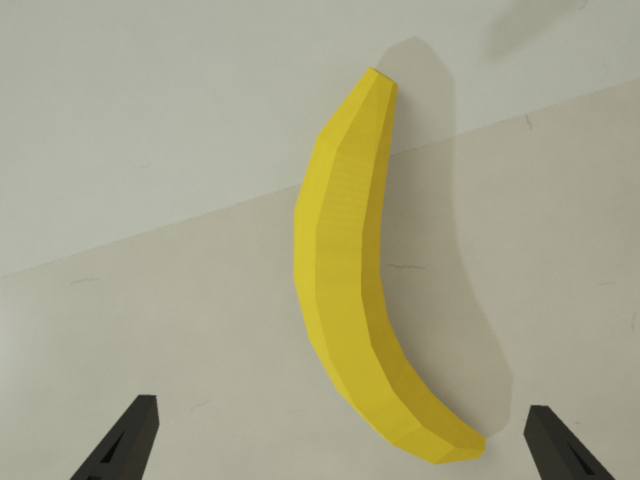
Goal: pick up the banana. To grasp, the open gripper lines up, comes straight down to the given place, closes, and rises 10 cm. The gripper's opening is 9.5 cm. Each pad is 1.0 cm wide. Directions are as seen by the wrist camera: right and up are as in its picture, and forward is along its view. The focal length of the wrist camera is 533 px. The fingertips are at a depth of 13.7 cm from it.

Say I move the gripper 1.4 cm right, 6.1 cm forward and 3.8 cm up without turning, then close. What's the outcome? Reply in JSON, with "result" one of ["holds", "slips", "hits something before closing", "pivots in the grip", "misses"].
{"result": "holds"}

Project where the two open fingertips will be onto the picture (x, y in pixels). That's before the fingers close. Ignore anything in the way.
(245, 255) and (500, 263)

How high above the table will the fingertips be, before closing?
0.6 cm
